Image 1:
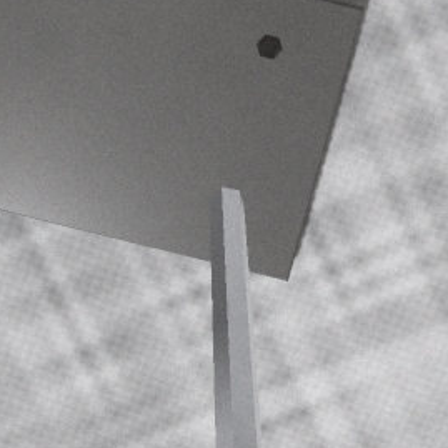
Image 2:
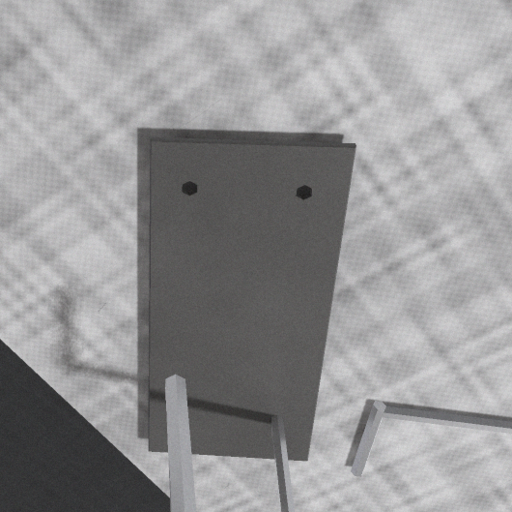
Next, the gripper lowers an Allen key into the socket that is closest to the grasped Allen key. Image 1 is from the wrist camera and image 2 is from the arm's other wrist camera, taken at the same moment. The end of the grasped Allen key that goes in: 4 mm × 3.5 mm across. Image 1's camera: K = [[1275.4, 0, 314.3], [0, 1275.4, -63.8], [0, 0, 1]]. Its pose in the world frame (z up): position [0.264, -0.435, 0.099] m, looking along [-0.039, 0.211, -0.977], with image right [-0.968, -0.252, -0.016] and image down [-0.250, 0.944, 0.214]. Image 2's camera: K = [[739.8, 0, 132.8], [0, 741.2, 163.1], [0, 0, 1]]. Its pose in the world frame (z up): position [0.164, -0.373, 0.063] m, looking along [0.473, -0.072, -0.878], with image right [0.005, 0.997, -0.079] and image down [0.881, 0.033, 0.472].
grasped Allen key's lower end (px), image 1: [226, 200]
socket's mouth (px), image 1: [269, 46]
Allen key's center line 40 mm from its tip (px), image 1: [239, 442]
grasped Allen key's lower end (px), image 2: [175, 382]
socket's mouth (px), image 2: [189, 188]
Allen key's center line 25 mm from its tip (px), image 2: [182, 491]
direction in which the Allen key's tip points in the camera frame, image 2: [0.01, -0.36, 0.93]
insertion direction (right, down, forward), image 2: [0.08, -0.47, 0.88]
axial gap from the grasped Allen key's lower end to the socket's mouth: 65.2 mm
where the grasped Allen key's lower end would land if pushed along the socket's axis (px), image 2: [182, 195]
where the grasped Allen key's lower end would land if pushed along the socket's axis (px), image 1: [259, 34]
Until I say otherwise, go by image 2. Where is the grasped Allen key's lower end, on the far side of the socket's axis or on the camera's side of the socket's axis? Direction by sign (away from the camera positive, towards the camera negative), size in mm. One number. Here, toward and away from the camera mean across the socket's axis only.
2.1
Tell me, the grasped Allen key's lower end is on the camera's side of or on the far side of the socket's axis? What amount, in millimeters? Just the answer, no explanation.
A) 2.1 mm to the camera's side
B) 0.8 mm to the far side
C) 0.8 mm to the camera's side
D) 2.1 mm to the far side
D
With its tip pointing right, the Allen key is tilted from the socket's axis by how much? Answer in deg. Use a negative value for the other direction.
-3.8
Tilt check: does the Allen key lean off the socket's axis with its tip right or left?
left
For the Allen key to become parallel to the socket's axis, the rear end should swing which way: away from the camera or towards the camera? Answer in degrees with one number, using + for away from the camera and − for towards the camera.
7.4
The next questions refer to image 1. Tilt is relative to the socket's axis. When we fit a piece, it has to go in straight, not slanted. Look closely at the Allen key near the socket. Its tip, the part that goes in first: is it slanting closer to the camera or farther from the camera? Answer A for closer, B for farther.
A
